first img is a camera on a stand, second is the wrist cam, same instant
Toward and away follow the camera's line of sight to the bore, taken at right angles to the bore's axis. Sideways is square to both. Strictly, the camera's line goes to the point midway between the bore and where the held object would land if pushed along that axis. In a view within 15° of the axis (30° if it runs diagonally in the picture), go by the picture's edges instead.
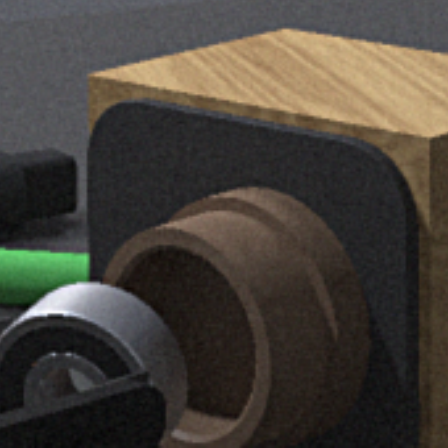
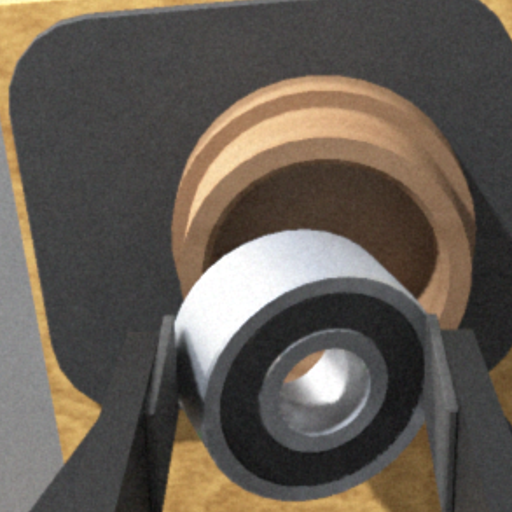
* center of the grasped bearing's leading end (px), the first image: x=101, y=371
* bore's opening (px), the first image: x=181, y=343
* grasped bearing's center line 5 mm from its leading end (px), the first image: x=86, y=385
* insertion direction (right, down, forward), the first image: [0.70, -0.09, 0.70]
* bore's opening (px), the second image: x=326, y=277
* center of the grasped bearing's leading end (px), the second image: x=285, y=342
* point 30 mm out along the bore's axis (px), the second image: x=333, y=402
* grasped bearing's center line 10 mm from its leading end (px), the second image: x=321, y=387
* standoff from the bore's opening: 11.4 mm
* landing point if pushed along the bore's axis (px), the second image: x=286, y=299
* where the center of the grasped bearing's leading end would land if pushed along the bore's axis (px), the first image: x=156, y=352
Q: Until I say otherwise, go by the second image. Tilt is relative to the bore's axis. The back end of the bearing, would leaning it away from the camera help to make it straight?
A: No
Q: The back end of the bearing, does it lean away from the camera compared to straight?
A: Yes
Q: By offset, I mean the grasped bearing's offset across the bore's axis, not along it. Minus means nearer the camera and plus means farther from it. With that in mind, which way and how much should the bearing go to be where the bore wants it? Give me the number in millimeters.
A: -2.6 mm
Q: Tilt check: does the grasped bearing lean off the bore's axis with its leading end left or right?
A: left
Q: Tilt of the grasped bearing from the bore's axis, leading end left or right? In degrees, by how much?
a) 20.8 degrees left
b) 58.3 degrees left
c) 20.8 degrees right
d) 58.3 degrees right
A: a
